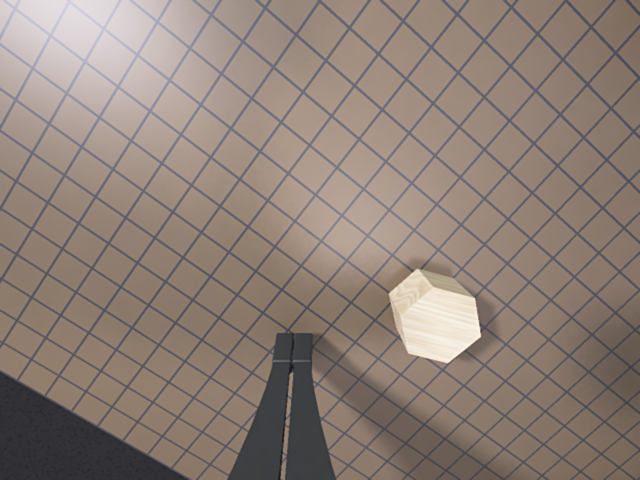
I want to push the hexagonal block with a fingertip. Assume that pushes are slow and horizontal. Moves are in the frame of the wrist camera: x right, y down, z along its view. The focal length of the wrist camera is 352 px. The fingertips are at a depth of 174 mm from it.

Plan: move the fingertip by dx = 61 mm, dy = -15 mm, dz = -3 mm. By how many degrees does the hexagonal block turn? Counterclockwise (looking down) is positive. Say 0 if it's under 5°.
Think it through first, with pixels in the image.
The push goes from [294, 338] to [418, 309].
In the image, it goes mostly right.
The center of mass is at [431, 313]. Projected to the push's height, it's at [427, 307].
The push's line passes through the center of mass.
Pushing right, through the center of mass, slides it with almost no turn.
Answer: 0

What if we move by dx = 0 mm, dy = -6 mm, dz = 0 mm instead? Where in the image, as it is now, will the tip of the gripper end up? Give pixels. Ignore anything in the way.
[294, 326]

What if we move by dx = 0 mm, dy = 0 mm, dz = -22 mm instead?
[290, 352]

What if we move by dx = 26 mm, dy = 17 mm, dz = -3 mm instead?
[347, 375]
